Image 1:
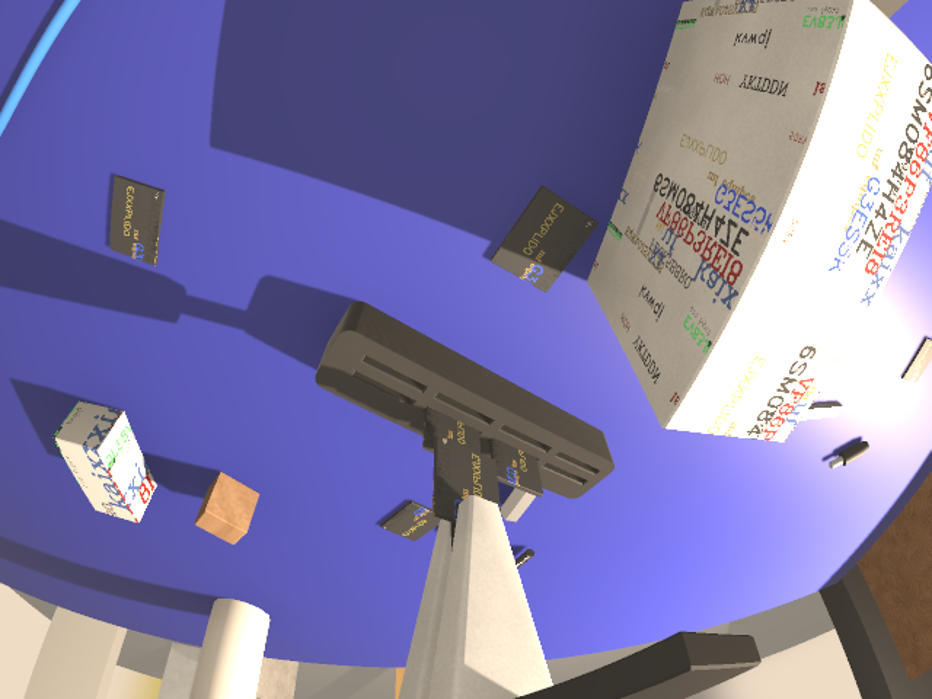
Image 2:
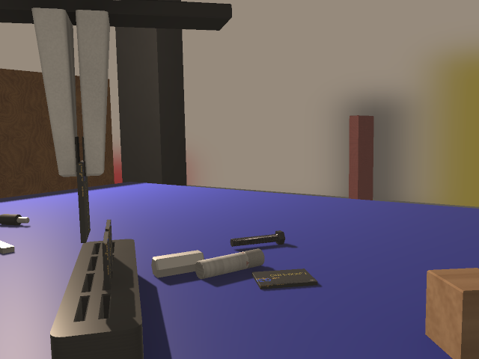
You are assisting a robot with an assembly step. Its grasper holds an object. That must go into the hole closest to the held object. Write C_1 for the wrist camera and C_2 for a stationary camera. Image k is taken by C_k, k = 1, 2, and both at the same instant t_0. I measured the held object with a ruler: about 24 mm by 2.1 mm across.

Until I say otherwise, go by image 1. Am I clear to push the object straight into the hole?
Yes. It's lined up and straight, so guide it straight in.

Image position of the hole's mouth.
[464, 409]

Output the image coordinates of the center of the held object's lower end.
[465, 448]

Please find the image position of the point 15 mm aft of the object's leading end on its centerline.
[467, 482]

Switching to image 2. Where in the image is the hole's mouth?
[88, 282]

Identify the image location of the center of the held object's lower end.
[85, 236]

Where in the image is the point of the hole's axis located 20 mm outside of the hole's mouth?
[86, 236]

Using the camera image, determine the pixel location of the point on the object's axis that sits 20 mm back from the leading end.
[83, 190]

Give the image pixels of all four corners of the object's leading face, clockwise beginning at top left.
[85, 231], [90, 230], [86, 242], [80, 243]

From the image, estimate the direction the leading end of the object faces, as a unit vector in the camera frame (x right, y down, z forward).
[0.02, 0.99, 0.11]

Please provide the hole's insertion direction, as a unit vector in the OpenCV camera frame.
[0.02, 0.99, 0.11]

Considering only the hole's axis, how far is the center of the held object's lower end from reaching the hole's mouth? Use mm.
20.1 mm

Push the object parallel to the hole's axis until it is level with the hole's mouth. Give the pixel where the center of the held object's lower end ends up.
[88, 282]

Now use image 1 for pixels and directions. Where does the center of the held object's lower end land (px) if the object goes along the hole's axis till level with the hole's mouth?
[464, 409]
